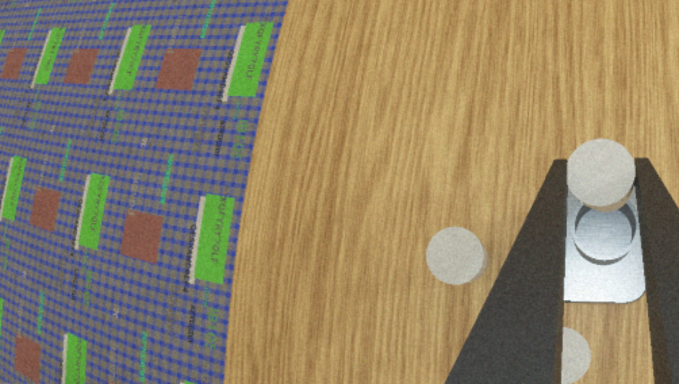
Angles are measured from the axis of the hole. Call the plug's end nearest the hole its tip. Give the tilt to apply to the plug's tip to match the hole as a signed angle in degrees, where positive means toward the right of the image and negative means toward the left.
-6.4°
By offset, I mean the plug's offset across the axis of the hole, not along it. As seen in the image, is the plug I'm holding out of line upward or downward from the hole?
upward
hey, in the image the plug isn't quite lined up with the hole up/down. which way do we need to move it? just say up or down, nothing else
down
